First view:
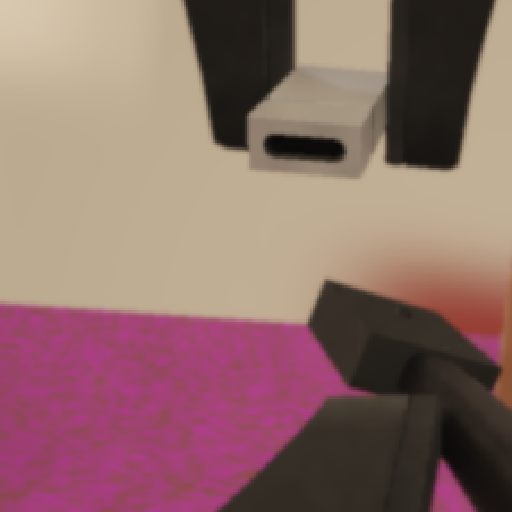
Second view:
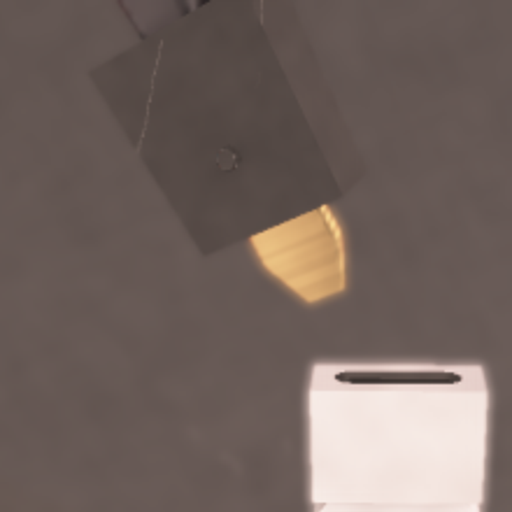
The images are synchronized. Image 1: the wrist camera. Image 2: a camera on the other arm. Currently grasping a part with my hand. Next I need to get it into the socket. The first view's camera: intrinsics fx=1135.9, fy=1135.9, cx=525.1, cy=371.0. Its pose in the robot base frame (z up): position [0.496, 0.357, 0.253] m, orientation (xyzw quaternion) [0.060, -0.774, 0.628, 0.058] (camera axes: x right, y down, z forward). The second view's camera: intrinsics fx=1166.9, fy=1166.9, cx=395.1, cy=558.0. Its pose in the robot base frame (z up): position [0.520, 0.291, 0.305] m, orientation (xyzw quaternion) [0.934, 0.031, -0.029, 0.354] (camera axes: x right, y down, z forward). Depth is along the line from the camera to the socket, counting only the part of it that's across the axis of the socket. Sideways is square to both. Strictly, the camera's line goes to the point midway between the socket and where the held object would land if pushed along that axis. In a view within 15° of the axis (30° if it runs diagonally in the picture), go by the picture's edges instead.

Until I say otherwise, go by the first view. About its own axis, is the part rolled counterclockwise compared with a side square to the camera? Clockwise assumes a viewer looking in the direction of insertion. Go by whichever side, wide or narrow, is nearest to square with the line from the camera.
yes
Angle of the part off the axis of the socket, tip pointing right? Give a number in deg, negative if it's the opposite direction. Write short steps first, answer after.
Tip at [352, 294]
30 mm back along its center line: [486, 443]
If it were straight, that would be at [285, 460]
The difference has a component of 170.3 px right
At about 14.16 px/mm, that's 170.3 / 14.16 = 12.0 mm
Its rear end leans asin(12.0 / 30) = 24° that way, so its tip points left
So: -24
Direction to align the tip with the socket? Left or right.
left
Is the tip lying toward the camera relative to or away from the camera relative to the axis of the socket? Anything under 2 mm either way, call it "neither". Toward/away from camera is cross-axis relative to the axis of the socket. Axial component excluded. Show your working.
The first view: tip at [352, 294], socket at [304, 148]
The second view: tip at [327, 295], socket at [398, 377]
Let g be the gap along the axis, d the offset away from the first view's camera, and s the offset to the right in the first view
s ≈ 9.8 mm
In the first view it looks 8.3 mm out along the axis: 0.33 g + 0.94 d - 0.14 s = 8.3
In the second view it looks 5.4 mm out along the axis: 0.95 g + 0.29 d + 0.13 s = 5.4
Solving: g = 1.3 mm, d = 9.8 mm
So: away
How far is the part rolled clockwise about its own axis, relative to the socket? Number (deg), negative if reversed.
22
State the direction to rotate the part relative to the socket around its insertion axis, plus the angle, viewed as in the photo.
counterclockwise, 22°
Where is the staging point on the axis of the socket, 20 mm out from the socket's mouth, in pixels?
[252, 221]
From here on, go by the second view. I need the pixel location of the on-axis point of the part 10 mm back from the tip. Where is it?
[252, 155]
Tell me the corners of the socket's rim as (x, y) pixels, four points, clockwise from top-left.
[341, 372], [454, 373], [456, 382], [340, 381]
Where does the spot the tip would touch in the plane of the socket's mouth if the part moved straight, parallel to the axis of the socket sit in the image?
[327, 314]
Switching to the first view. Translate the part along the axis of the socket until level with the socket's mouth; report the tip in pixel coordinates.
[354, 289]
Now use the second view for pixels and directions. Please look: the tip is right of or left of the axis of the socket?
left
